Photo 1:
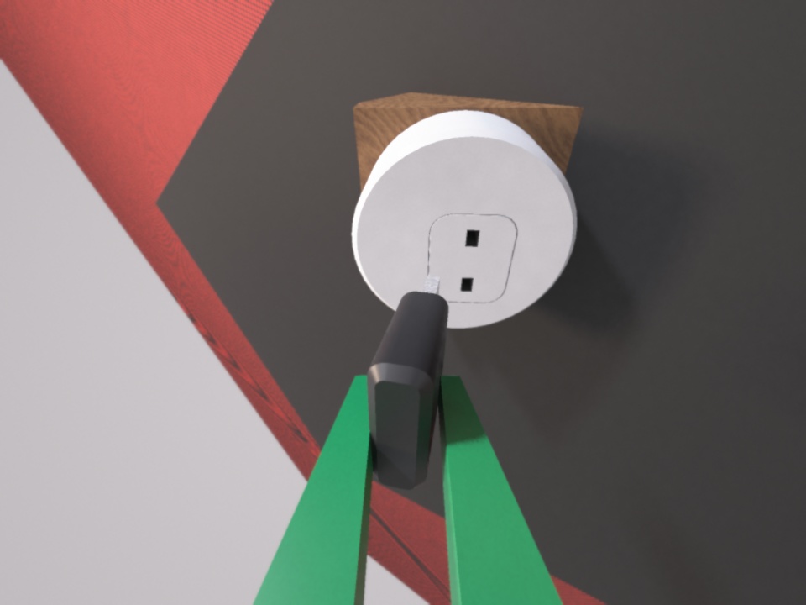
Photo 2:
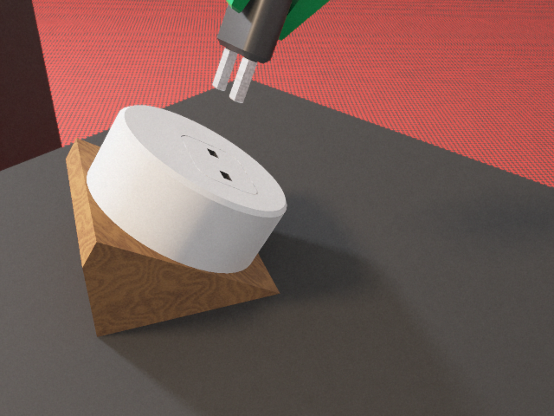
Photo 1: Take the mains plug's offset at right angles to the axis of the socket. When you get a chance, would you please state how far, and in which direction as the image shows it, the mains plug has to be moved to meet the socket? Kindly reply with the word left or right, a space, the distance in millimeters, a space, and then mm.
right 15.0 mm
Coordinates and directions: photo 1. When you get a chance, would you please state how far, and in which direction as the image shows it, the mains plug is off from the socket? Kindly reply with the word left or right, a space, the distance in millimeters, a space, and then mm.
left 15.0 mm
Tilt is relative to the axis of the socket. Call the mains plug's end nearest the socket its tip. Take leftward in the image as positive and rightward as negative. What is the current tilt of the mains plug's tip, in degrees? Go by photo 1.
-7°
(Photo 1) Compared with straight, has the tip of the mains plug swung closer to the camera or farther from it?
farther
